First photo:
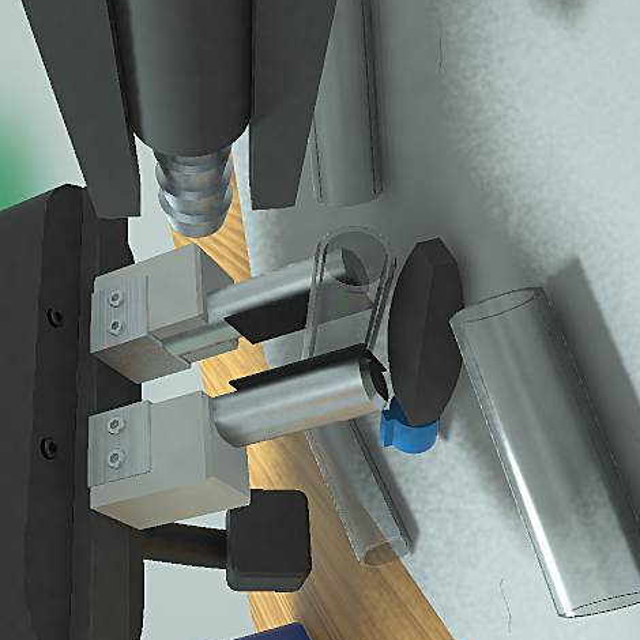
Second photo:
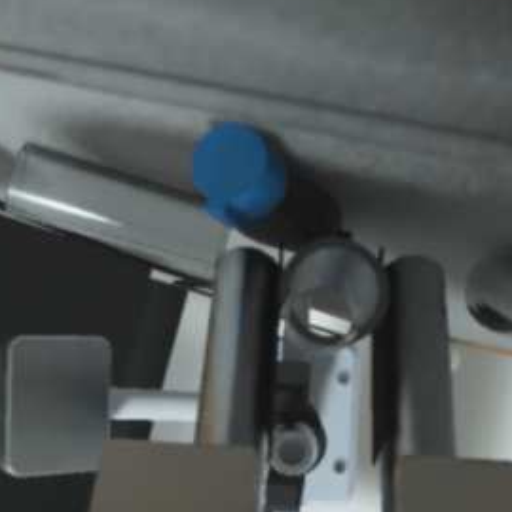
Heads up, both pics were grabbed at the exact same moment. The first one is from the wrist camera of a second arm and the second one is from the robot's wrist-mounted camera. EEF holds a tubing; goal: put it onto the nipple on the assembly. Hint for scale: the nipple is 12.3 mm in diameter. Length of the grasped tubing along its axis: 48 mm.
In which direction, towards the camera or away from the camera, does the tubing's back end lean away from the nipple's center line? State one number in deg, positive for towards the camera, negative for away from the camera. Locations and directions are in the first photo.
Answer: -1

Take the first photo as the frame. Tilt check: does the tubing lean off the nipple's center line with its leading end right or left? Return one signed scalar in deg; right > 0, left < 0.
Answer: 0

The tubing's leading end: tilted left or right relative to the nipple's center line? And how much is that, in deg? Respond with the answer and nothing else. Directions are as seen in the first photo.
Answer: 0°

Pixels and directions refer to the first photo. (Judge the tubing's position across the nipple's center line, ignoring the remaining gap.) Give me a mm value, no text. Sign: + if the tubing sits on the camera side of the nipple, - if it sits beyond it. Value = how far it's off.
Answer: -9.1

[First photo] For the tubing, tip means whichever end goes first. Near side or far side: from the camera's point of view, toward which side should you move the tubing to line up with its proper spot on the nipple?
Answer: Near side
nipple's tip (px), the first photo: [197, 215]
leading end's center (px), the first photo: [355, 258]
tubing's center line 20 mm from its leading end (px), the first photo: [345, 310]
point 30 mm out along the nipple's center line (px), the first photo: [203, 307]
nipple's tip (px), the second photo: [291, 452]
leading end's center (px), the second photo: [321, 316]
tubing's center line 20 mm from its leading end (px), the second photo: [325, 308]
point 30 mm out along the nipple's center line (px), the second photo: [289, 467]
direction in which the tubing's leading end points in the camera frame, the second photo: [0.01, 0.09, 1.00]
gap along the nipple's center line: 22.8 mm
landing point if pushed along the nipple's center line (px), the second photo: [318, 324]
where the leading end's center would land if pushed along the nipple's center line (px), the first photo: [369, 183]
